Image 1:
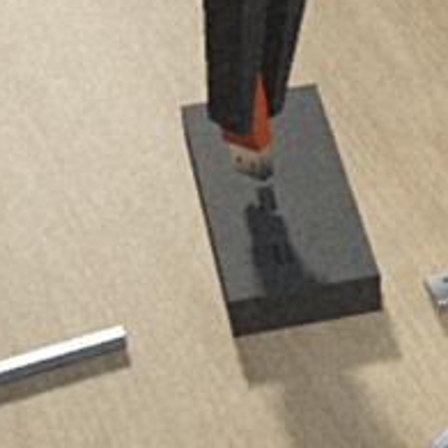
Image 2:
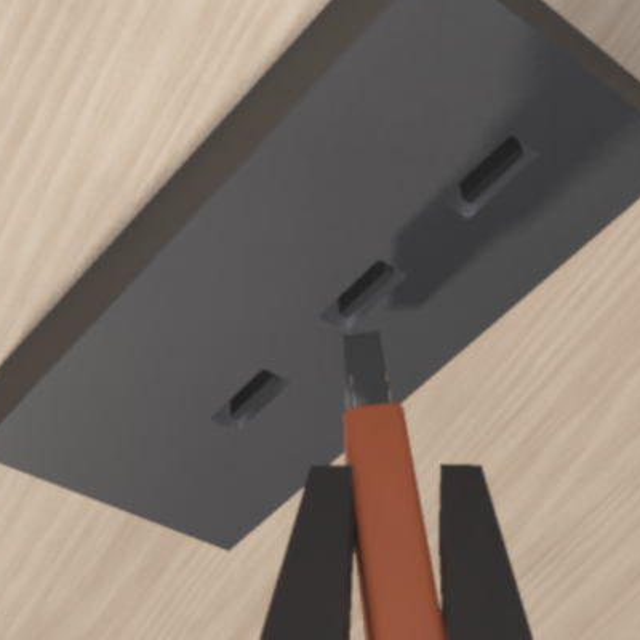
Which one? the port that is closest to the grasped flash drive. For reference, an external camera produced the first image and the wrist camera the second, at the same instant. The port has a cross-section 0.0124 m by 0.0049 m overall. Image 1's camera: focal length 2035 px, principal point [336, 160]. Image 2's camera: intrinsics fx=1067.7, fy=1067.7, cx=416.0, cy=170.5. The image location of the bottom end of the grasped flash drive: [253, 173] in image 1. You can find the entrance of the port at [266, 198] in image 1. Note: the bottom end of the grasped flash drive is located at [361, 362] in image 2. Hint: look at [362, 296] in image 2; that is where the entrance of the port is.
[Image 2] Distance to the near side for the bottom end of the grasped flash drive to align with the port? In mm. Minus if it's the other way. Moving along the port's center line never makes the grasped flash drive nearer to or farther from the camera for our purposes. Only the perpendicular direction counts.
4.8

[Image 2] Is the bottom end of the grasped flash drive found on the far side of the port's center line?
Yes

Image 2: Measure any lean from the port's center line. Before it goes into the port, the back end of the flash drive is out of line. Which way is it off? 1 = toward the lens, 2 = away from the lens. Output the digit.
2

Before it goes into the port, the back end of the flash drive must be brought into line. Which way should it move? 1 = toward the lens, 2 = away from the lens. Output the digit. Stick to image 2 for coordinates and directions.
1

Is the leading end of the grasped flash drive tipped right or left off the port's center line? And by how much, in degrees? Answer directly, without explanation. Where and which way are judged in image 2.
Left, 1.0°

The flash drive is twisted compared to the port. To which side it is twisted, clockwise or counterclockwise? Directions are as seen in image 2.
Counterclockwise

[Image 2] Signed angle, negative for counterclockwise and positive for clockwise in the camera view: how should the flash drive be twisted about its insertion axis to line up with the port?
41.3°
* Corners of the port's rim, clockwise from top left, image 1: [255, 187], [271, 184], [278, 210], [262, 213]
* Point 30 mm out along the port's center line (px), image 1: [258, 118]
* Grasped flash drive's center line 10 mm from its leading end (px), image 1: [248, 146]
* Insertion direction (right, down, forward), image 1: [0.06, 0.78, 0.62]
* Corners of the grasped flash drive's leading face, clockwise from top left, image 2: [343, 333], [379, 329], [378, 390], [344, 394]
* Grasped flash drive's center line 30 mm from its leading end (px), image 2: [394, 579]
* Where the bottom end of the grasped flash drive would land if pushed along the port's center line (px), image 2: [356, 323]
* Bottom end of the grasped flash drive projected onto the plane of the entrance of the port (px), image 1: [255, 191]

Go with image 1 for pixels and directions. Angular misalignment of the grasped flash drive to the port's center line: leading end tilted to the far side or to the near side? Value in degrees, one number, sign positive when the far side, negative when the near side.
-1.6
